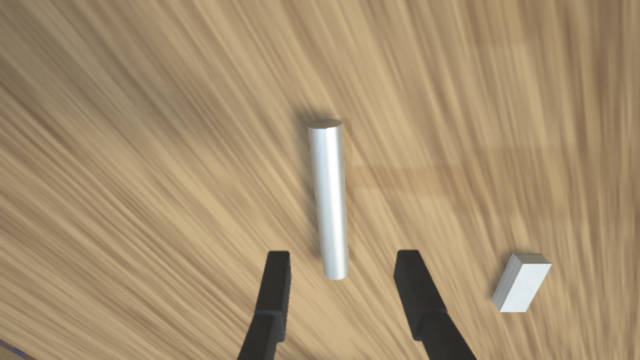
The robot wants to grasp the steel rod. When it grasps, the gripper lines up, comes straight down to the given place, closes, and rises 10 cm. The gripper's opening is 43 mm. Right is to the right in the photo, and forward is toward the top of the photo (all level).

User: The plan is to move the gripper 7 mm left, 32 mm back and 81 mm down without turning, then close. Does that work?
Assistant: Yes.

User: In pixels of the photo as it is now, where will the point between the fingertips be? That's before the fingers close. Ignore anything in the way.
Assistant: [322, 215]

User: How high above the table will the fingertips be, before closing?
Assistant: 5 mm

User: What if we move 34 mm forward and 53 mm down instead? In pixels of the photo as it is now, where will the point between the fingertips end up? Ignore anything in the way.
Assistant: [336, 143]

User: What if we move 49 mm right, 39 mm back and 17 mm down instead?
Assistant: [429, 294]

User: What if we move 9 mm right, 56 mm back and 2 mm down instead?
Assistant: [355, 342]

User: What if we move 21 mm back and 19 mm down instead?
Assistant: [338, 268]

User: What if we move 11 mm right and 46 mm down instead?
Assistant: [356, 204]

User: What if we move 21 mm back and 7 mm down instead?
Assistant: [339, 286]

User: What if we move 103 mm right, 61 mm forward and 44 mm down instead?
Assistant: [565, 91]

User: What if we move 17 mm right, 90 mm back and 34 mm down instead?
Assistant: [358, 325]
